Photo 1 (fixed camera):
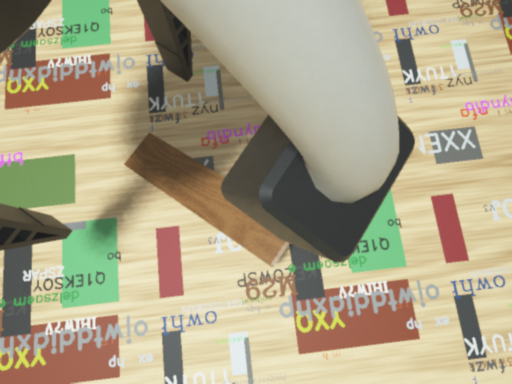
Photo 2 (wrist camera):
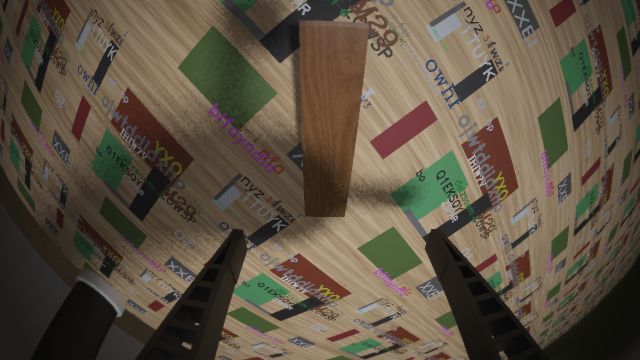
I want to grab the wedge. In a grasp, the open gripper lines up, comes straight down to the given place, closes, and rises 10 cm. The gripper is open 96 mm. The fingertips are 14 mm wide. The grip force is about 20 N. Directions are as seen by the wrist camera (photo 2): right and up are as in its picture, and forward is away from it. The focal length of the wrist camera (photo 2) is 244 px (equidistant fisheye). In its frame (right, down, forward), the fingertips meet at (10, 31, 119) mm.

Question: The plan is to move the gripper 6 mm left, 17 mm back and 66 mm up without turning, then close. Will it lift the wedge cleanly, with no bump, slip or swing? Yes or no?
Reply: Yes
